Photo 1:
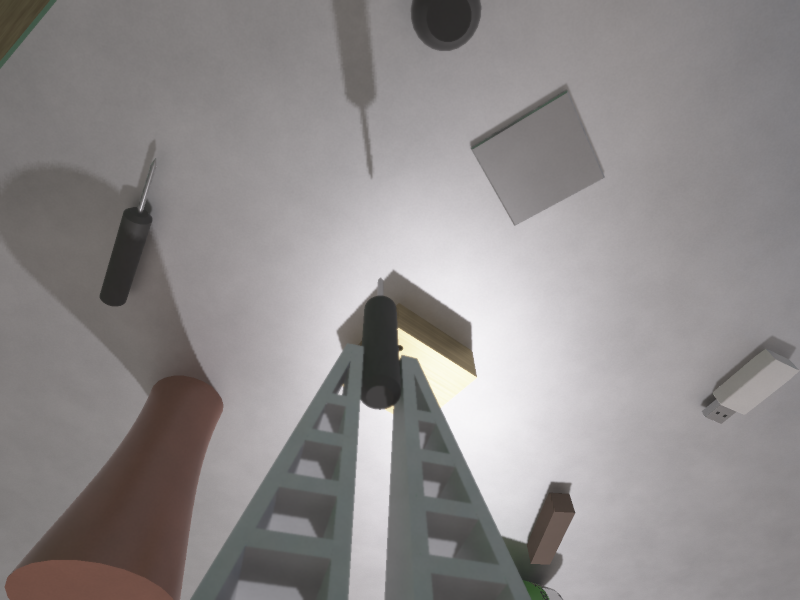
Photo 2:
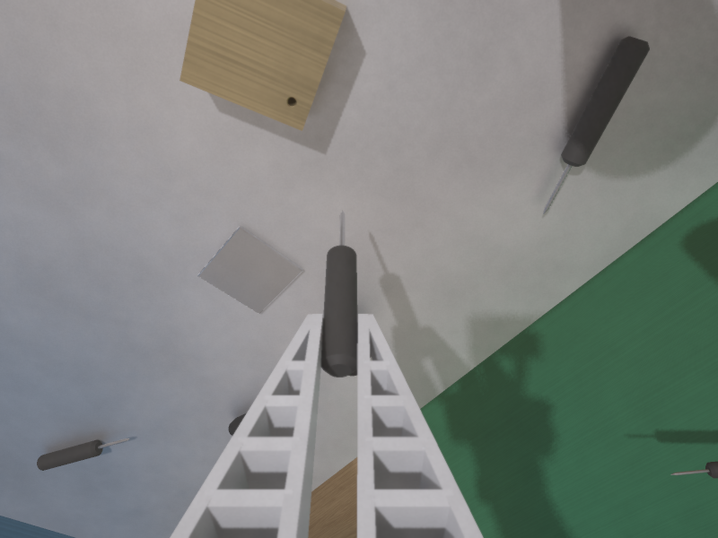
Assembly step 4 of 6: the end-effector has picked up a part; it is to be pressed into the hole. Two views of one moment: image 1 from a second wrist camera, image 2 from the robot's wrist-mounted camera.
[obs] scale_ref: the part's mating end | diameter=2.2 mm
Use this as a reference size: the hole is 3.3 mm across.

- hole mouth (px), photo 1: [399, 348]
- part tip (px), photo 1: [380, 277]
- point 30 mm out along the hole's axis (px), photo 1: [398, 396]
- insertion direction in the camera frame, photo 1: [0.00, -0.57, 0.82]
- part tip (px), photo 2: [342, 210]
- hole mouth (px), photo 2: [291, 101]
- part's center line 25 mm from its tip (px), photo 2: [341, 251]
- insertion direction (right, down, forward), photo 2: [0.00, -0.57, 0.82]
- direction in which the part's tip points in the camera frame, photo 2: [-0.01, -0.70, 0.72]
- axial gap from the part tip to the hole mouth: 9.9 mm
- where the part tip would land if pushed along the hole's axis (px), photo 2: [343, 199]
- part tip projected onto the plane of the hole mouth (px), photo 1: [381, 264]

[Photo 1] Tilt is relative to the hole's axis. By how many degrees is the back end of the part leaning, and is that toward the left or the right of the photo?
2°, toward the right.

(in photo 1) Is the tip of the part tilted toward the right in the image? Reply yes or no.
no

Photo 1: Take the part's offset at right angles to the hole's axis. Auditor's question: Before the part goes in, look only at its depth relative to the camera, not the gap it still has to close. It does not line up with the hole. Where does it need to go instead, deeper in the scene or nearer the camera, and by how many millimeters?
Deeper in the scene, 43.9 mm

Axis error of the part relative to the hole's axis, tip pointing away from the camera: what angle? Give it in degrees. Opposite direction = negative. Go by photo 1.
9

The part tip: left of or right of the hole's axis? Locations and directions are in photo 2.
right

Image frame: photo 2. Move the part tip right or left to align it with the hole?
left

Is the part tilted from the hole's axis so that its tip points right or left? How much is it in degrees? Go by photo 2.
3 deg left
